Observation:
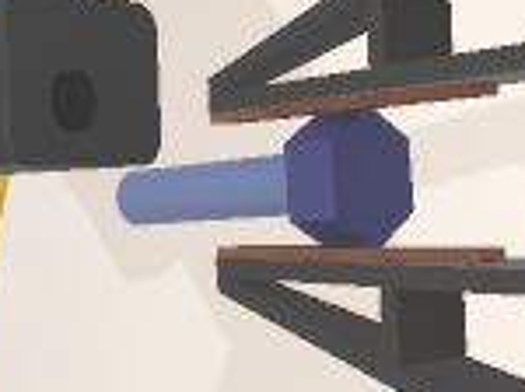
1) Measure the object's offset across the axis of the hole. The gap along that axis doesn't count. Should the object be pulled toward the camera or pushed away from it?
pulled

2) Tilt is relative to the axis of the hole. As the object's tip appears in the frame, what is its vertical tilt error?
Tip tilted down

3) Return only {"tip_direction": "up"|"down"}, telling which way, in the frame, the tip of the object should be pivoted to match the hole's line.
{"tip_direction": "up"}

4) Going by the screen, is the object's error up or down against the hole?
The error is down on the screen.

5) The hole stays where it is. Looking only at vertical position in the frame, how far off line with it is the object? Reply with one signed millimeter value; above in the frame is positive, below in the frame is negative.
-11.6 mm

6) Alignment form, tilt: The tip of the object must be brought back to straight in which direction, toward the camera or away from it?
The tip must be brought back 7.9° toward the camera.
